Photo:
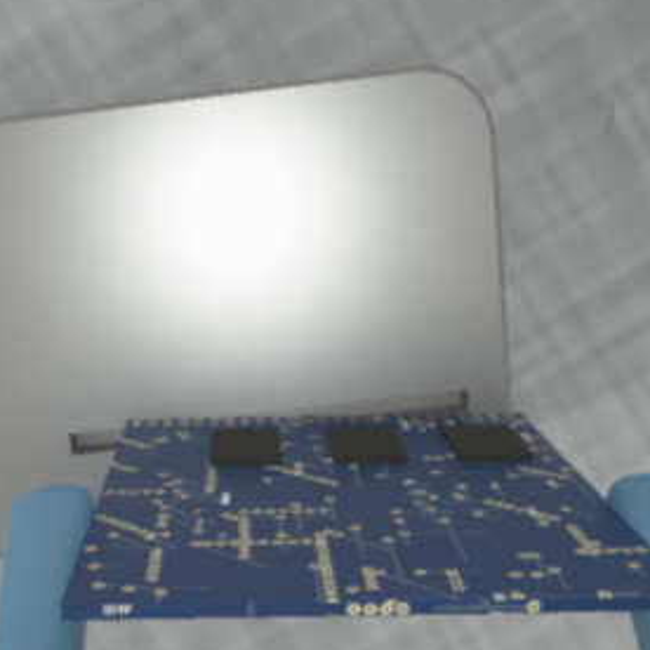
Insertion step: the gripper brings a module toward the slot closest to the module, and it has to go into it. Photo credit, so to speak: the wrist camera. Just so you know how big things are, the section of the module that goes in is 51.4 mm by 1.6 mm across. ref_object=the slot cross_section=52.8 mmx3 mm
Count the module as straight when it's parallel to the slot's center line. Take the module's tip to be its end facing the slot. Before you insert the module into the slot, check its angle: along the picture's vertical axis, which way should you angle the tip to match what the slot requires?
Down
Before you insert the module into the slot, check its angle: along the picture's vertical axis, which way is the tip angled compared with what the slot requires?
Up
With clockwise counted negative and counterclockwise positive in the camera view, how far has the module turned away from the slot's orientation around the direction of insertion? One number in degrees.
-6°
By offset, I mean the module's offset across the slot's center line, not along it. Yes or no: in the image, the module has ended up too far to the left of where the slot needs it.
No
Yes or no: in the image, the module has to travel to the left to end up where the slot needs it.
Yes
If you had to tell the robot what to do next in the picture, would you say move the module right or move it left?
I'd say move it left.
